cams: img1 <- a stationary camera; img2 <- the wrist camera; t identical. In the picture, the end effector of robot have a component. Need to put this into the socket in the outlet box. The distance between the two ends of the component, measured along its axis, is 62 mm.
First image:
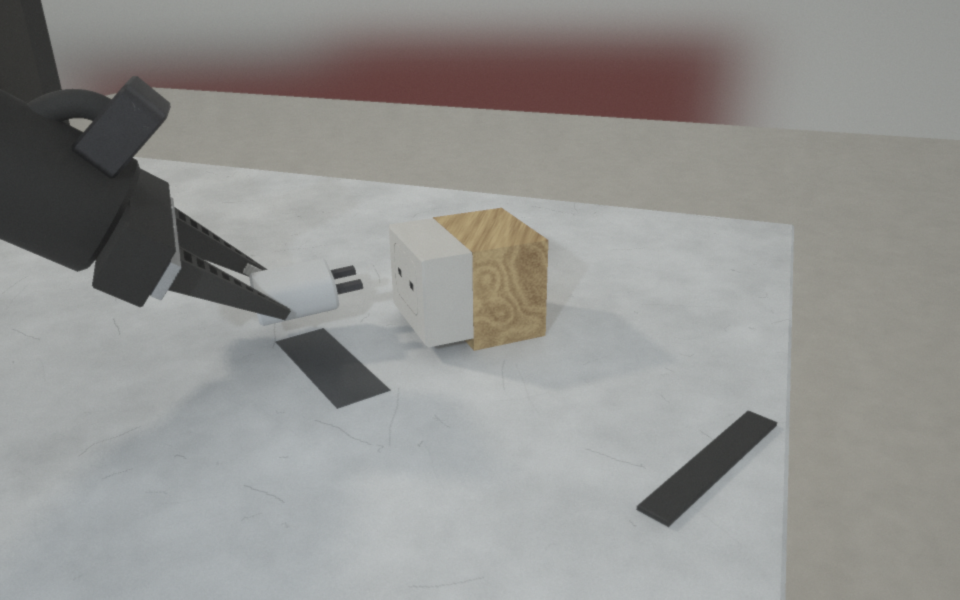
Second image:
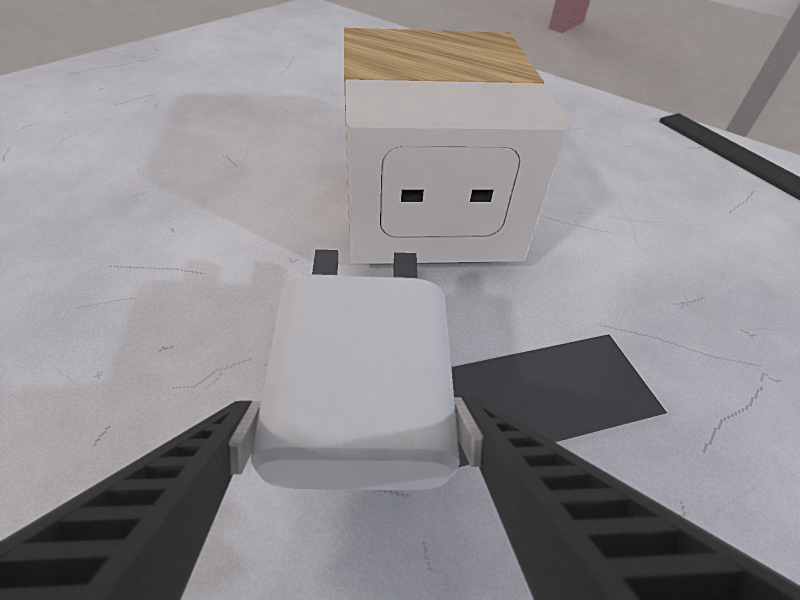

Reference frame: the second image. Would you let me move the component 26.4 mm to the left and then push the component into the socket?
Not yet. That move goes the wrong way. Tilt the component's back end 5 degrees to the right and 4 degrees toward the viewer, pivoting on its leading end. Shift the component 26.4 mm to the right. Then slide it straight in.
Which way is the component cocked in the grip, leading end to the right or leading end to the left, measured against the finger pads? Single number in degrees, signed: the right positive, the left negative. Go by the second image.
2
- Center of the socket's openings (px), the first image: [405, 278]
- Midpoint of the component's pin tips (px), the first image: [358, 276]
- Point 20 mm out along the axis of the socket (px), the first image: [372, 284]
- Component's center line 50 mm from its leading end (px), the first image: [274, 295]
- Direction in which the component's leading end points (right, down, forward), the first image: [0.94, -0.23, 0.25]
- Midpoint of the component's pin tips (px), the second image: [366, 254]
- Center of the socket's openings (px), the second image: [447, 195]
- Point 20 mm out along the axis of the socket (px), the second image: [457, 236]
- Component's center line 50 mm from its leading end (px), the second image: [358, 421]
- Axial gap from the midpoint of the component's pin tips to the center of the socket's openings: 21.5 mm
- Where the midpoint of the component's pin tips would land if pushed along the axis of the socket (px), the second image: [364, 209]
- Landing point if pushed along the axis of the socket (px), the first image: [392, 270]
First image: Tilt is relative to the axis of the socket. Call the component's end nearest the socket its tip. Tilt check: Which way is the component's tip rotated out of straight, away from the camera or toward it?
The tip is rotated 5° toward the camera.
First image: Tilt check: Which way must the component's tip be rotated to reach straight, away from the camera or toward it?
The tip must be rotated 5° away from the camera.
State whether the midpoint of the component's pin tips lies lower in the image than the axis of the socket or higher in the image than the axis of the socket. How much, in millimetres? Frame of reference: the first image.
Higher, 5.8 mm
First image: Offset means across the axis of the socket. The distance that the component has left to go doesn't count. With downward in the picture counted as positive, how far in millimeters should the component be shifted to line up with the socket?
+5.8 mm
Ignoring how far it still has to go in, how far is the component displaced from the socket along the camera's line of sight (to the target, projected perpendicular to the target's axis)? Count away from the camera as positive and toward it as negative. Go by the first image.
+25.8 mm
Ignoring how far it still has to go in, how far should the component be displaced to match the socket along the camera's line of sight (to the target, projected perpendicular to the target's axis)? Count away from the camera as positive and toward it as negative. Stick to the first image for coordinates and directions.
-25.8 mm
